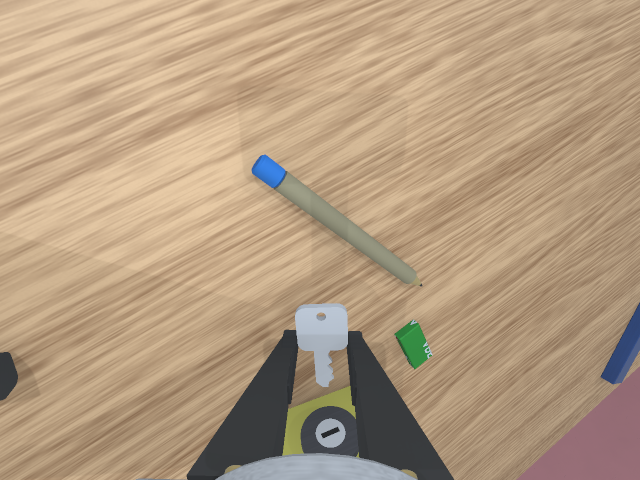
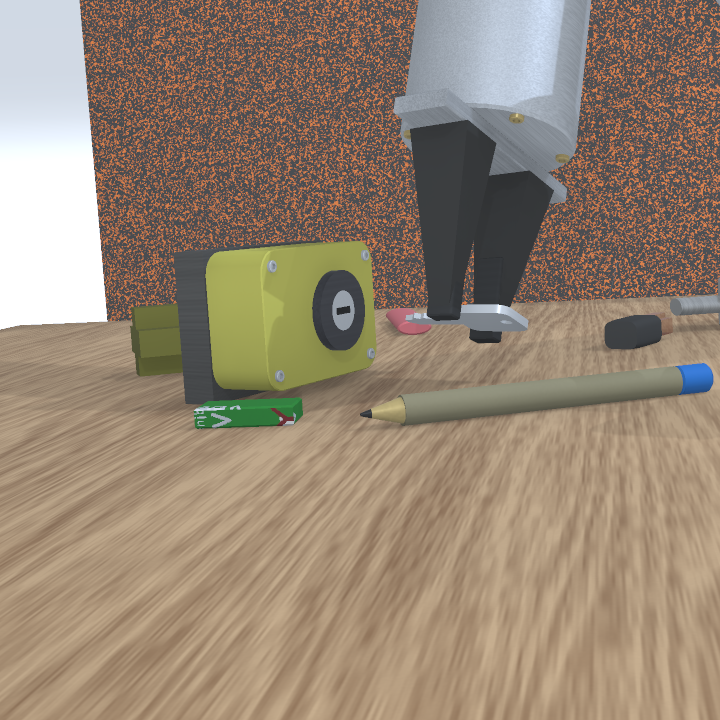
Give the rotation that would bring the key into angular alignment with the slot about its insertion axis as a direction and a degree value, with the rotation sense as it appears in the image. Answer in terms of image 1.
anticlockwise 23 deg
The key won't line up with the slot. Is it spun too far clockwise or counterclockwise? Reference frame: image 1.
It's spun 23° too far clockwise.
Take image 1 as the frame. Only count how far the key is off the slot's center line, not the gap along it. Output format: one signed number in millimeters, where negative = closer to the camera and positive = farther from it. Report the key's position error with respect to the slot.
2.8
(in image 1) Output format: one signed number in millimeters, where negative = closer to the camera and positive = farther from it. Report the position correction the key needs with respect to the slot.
-2.8
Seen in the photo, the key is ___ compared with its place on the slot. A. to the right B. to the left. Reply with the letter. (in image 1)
B
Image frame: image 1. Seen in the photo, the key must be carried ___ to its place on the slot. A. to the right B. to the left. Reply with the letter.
A
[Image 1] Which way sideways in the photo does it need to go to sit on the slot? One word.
right
